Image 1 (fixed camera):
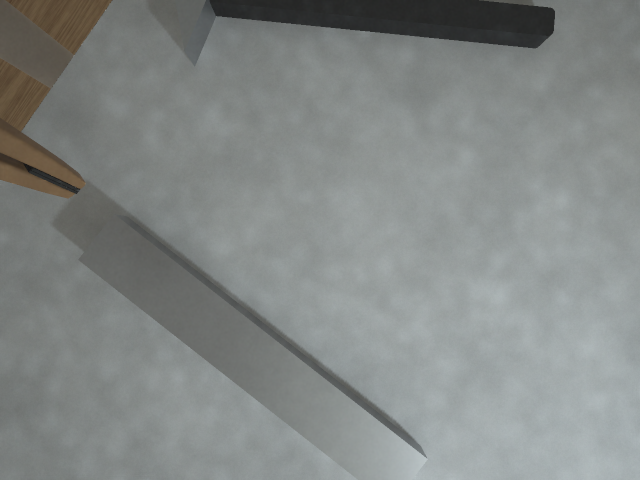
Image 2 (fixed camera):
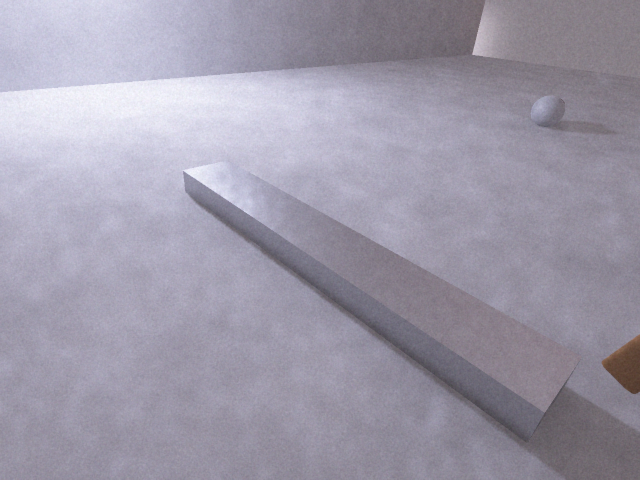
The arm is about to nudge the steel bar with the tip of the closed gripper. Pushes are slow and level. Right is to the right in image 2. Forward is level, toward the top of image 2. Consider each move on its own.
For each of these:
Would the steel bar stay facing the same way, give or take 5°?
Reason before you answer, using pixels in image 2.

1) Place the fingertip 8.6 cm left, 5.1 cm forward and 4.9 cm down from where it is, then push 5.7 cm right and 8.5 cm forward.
Center of mass: (320, 248)
Path: (302, 343) to (397, 247)
Looking along the push, its line passes 3.4 cm right of the center of mass.
Pushing on the right turns it counterclockwise.
Answer: No

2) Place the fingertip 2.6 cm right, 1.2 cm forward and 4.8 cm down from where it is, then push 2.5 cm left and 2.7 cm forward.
Center of mass: (320, 248)
Path: (611, 438) to (510, 373)
The line of the push goes through the center of mass.
That leaves almost no lever to turn it.
Answer: Yes
